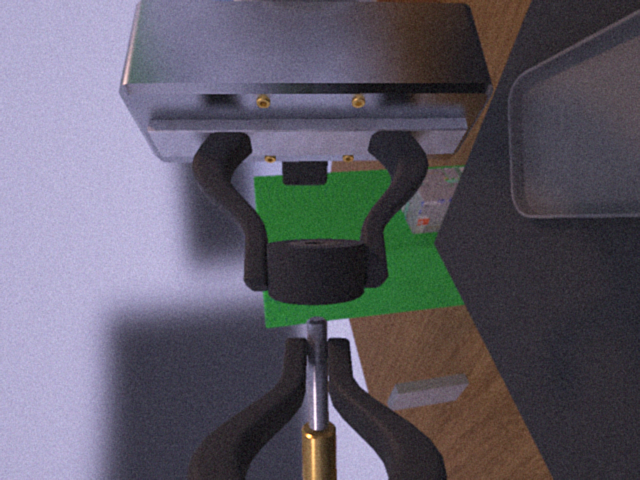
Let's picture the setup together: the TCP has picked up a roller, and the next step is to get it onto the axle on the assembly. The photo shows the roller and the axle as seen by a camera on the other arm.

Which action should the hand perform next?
It's lined up and straight, so slide it straight on.
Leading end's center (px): [316, 293]
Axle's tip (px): [316, 318]
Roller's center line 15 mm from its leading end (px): [315, 250]
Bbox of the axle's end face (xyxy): [309, 316, 324, 320]
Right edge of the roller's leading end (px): [364, 292]
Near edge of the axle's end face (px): [316, 320]
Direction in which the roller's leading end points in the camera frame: [0.02, 1.00, 0.09]
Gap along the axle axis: 8.8 mm
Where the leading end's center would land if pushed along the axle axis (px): [316, 318]
